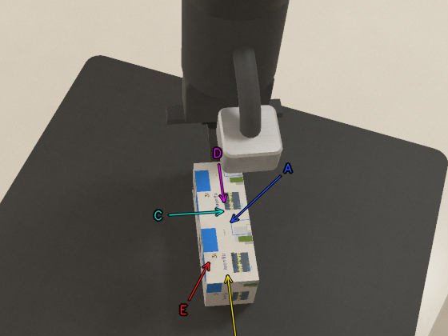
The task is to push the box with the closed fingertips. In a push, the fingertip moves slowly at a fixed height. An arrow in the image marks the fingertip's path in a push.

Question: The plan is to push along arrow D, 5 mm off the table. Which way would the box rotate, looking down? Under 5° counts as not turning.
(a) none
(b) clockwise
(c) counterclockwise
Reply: a
